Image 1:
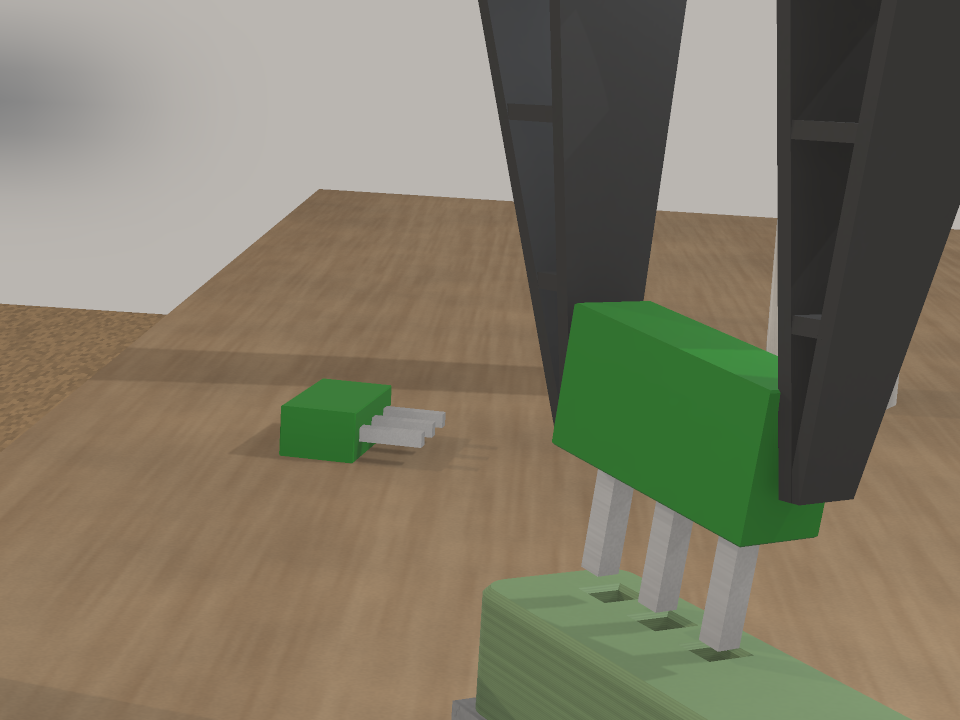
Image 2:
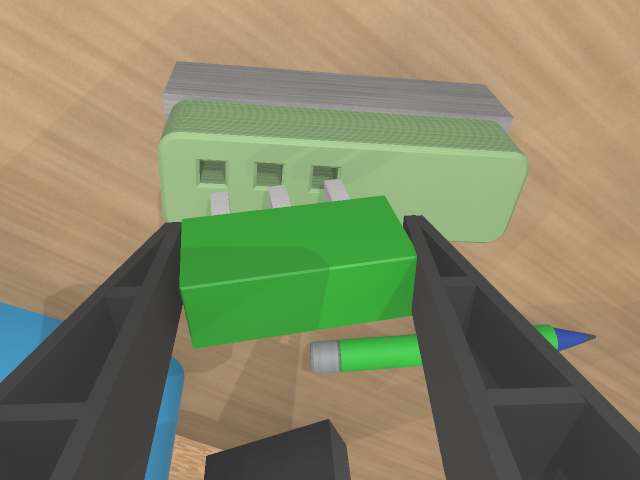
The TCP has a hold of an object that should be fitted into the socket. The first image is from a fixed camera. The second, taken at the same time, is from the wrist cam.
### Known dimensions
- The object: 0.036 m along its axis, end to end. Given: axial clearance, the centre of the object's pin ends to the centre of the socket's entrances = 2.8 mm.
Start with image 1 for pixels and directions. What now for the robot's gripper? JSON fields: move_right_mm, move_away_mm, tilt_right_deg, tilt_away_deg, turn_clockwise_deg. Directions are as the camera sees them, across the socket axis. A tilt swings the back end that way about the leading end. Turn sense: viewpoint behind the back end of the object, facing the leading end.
{"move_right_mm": 0.8, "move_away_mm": 2.7, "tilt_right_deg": -6, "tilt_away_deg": 4, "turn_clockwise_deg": 7}
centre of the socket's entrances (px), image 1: [662, 620]
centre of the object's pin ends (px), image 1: [657, 605]
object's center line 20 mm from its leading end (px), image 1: [684, 460]
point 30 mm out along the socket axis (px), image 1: [680, 396]
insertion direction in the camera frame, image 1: [-0.06, 0.98, 0.19]
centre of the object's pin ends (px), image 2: [277, 193]
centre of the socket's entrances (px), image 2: [269, 177]
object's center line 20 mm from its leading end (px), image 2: [290, 247]
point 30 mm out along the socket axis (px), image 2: [269, 266]
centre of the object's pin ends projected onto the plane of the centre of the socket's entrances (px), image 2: [277, 186]
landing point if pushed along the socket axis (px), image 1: [655, 626]
